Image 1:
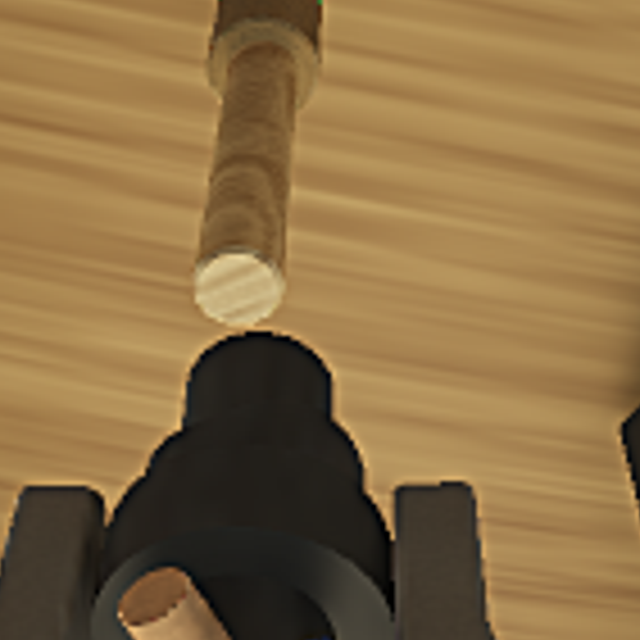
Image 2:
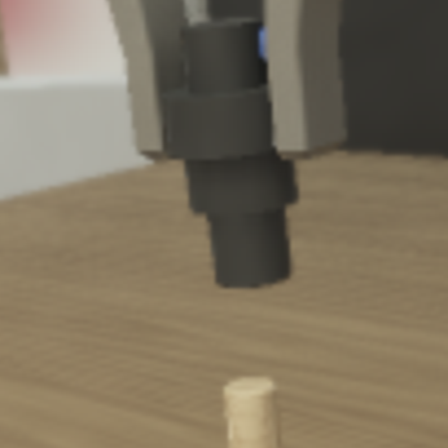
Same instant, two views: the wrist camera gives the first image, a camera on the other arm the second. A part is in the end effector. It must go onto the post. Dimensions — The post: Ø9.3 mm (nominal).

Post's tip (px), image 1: (237, 289)
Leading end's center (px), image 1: (260, 391)
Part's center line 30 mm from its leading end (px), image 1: (244, 613)
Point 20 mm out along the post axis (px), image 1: (225, 397)
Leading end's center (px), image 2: (254, 278)
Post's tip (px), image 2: (249, 385)
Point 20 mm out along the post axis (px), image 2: (238, 274)
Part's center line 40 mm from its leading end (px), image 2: (223, 47)
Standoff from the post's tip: 19.3 mm
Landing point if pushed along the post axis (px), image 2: (265, 386)
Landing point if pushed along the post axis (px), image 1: (269, 287)
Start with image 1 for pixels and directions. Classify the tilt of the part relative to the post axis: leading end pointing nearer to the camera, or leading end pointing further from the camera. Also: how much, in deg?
Nearer, 2°
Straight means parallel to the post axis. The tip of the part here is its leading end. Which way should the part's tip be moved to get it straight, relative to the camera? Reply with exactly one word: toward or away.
away
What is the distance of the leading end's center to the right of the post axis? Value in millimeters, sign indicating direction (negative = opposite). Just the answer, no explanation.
3.2
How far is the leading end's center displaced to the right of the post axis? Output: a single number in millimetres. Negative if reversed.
3.2
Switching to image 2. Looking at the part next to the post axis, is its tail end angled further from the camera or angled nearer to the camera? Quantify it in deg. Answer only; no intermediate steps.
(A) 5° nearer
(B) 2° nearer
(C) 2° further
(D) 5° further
B
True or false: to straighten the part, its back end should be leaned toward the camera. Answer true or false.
false
